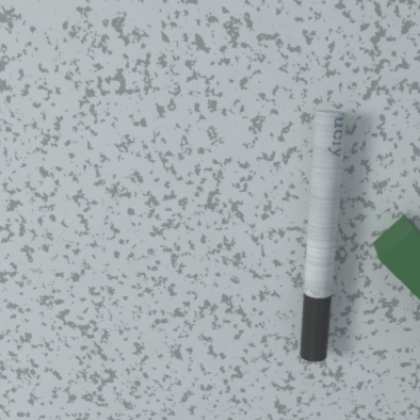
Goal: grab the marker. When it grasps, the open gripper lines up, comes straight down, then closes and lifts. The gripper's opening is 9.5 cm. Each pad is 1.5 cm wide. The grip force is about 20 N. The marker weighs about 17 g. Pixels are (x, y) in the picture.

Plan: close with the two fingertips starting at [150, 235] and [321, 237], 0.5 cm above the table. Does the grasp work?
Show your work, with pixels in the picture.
Way in: a finger hits the marker at [322, 231].
Answer: No.
